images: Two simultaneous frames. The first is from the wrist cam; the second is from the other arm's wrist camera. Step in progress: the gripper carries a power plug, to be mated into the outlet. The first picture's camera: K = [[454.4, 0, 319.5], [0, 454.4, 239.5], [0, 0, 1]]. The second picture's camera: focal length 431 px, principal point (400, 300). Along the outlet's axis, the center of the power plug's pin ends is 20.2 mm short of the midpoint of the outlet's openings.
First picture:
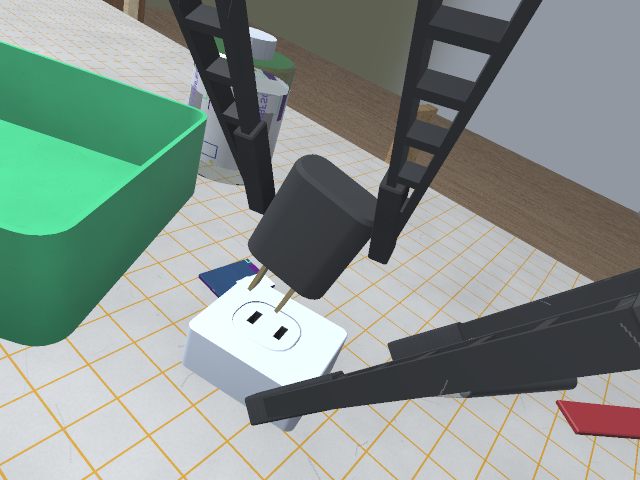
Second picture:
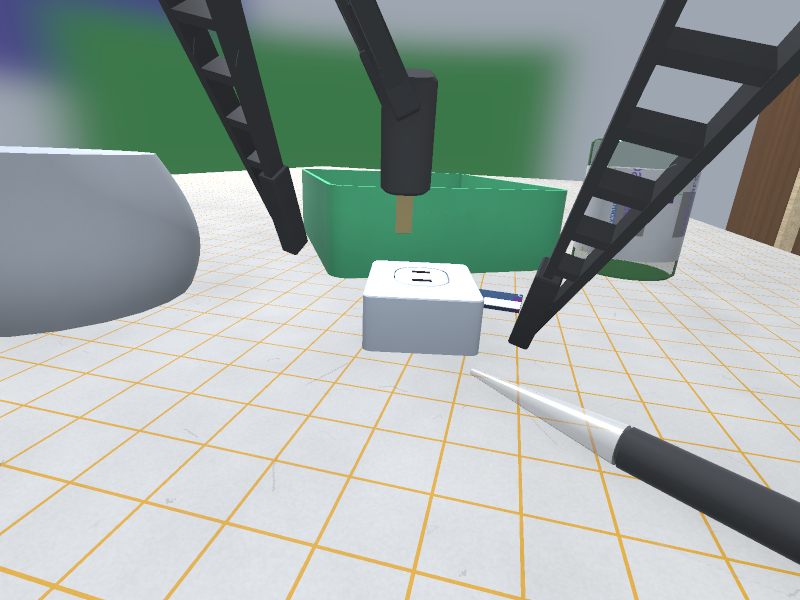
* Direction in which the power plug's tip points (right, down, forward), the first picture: [-0.49, 0.67, 0.56]
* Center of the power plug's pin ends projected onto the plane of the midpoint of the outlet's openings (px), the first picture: (254, 335)
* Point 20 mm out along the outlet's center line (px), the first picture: (279, 288)
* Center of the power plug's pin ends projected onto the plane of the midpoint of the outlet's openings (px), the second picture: (401, 274)
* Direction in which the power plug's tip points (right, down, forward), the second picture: [-0.03, 0.84, 0.54]
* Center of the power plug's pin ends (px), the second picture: (403, 226)

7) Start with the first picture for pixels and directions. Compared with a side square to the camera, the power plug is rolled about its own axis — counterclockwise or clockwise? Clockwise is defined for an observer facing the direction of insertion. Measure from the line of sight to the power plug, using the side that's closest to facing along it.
Clockwise
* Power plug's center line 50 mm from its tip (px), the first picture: (334, 200)

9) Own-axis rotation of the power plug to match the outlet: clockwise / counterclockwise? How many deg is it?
Clockwise, 1.3 degrees
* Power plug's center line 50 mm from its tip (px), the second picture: (408, 91)
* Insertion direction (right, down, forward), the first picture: [-0.29, 0.81, 0.52]

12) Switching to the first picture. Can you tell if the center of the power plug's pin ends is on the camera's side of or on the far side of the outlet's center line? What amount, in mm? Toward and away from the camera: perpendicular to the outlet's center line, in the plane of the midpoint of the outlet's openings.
Camera's side, 8 mm

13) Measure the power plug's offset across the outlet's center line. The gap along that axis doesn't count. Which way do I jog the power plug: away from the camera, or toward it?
away
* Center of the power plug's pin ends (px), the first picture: (265, 297)
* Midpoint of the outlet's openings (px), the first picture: (267, 325)

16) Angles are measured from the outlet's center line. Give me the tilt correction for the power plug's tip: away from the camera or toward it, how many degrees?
Toward the camera, 4.9°

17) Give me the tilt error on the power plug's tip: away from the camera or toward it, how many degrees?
Away from the camera, 4.9°
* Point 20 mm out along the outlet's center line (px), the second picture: (424, 228)
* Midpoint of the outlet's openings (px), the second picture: (421, 276)
